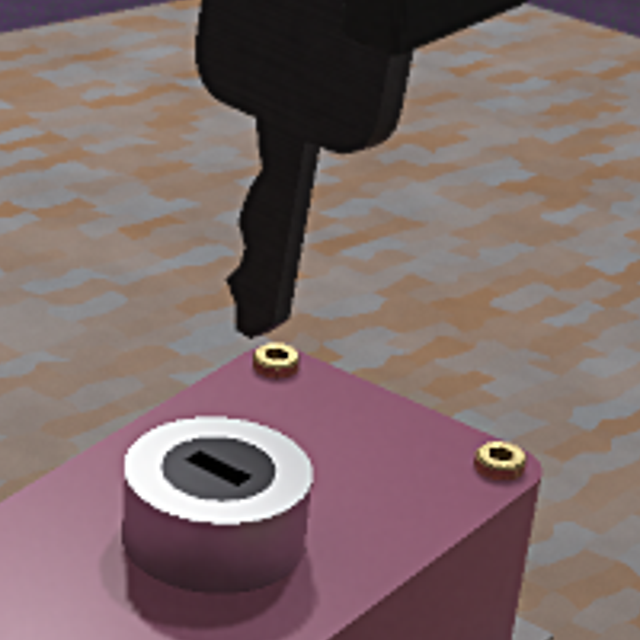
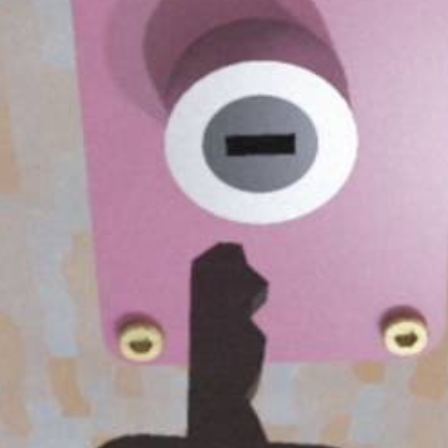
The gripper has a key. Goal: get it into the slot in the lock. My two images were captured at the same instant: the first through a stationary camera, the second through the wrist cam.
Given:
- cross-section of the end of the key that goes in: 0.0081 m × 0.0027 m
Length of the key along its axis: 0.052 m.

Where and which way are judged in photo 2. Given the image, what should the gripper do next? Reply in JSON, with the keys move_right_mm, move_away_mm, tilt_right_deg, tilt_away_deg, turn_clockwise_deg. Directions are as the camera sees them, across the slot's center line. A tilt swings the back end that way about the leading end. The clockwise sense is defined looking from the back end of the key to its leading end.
{"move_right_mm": 4.0, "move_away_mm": 1.0, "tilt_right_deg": 1, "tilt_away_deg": -7, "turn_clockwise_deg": -6}
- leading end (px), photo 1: [251, 332]
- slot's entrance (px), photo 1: [218, 468]
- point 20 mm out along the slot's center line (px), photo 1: [228, 328]
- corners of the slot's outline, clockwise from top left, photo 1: [183, 460], [199, 450], [253, 476], [237, 487]
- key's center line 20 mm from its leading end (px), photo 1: [278, 171]
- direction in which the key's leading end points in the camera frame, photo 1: [-0.05, 0.84, 0.54]
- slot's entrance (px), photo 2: [260, 144]
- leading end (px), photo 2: [229, 251]
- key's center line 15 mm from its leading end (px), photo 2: [230, 361]
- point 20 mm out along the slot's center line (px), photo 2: [266, 248]
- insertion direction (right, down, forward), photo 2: [0.03, -0.45, 0.89]
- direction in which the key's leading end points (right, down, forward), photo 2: [0.03, -0.55, 0.83]
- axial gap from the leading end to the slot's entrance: 21.6 mm
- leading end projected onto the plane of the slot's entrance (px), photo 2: [226, 139]
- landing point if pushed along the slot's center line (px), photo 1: [239, 484]
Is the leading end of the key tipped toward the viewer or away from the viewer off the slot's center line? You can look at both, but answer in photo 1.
toward
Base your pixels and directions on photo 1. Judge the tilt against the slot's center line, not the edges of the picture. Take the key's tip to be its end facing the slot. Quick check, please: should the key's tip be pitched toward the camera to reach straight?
No
